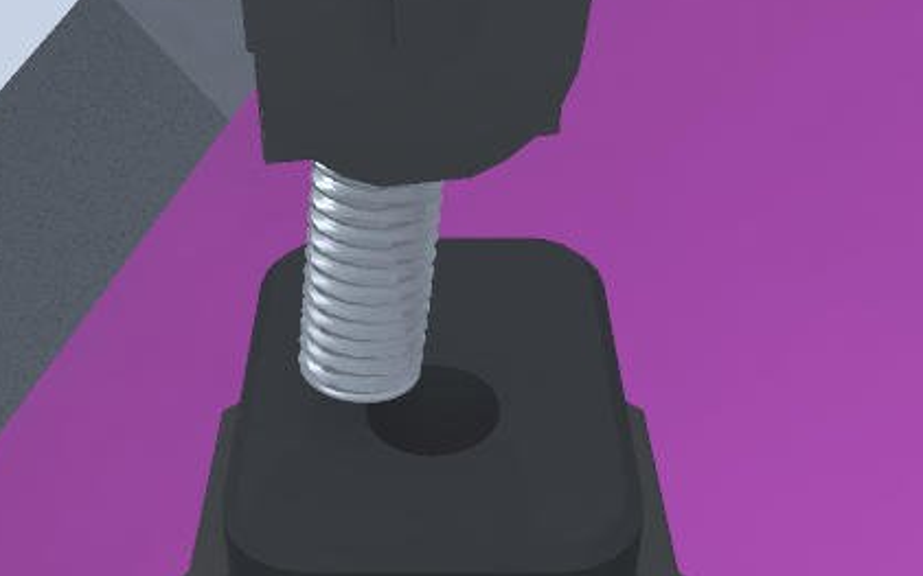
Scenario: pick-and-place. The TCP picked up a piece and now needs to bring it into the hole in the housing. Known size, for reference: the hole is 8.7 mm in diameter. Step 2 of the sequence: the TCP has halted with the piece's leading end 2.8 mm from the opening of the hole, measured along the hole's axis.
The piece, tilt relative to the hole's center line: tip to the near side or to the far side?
near side

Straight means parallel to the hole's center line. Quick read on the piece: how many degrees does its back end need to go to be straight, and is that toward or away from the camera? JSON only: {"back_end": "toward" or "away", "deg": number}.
{"back_end": "toward", "deg": 5.8}

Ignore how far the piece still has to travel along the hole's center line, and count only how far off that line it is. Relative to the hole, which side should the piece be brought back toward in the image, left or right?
Right

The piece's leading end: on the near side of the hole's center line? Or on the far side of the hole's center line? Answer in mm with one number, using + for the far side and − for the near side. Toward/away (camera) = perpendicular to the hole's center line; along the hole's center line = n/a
0.8
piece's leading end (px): (359, 368)
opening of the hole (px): (432, 408)
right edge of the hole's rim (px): (499, 406)
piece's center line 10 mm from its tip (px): (372, 232)
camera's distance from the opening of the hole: 8.4 cm
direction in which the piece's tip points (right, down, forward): [-0.09, 0.87, 0.48]
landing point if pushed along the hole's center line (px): (361, 401)
